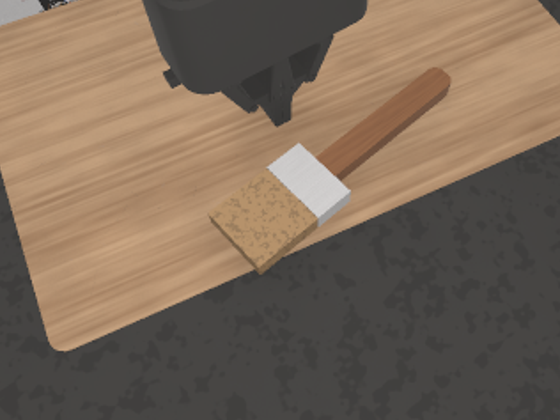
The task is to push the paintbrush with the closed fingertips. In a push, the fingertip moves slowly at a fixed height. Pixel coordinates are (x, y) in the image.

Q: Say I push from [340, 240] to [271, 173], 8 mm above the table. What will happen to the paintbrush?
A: It slides, and turns clockwise by about 30° (seen from above).
